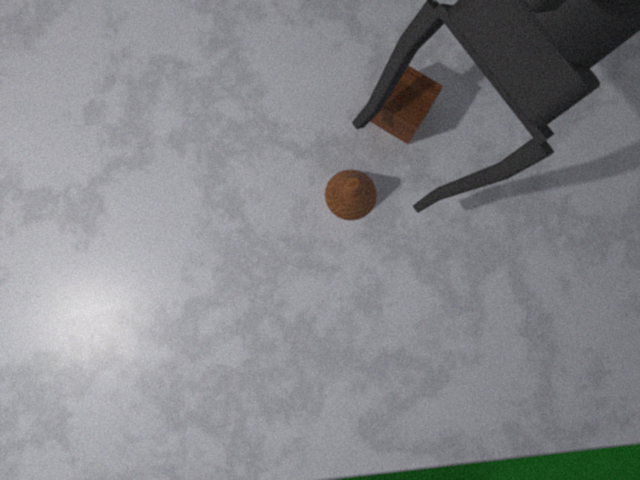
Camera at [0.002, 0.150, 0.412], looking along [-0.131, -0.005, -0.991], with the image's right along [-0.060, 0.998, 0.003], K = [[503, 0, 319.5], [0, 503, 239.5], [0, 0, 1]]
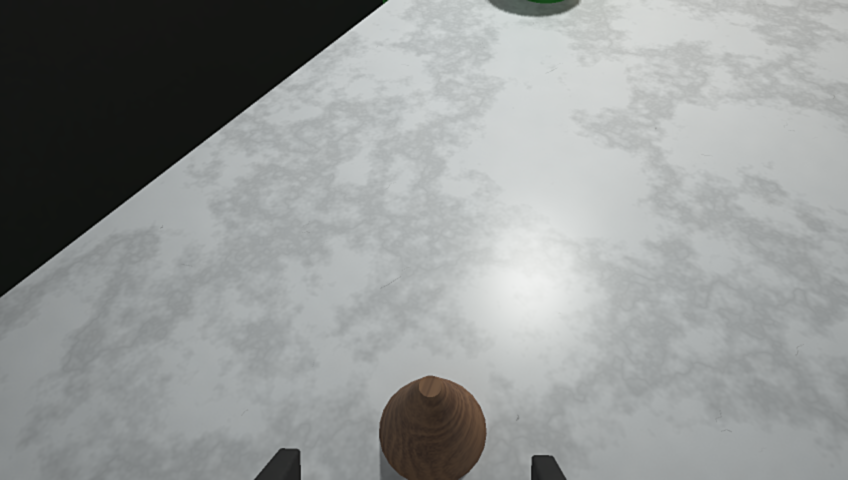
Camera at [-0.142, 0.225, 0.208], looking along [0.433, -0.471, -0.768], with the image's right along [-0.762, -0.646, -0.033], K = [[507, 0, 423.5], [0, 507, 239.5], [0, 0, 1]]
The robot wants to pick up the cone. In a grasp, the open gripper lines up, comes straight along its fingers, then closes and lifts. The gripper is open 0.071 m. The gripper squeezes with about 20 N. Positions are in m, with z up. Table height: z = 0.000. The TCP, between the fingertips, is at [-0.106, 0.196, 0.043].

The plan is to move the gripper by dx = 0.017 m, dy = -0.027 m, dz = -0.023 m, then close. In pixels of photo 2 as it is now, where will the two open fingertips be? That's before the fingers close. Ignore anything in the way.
[338, 397] and [523, 401]

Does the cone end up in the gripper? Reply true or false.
true

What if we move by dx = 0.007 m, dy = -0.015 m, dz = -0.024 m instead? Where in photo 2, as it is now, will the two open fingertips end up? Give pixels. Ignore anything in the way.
[332, 440] and [527, 445]

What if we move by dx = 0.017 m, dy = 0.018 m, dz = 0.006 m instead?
[213, 472] and [449, 478]

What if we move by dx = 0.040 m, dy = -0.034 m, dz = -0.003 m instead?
[301, 327] and [489, 330]
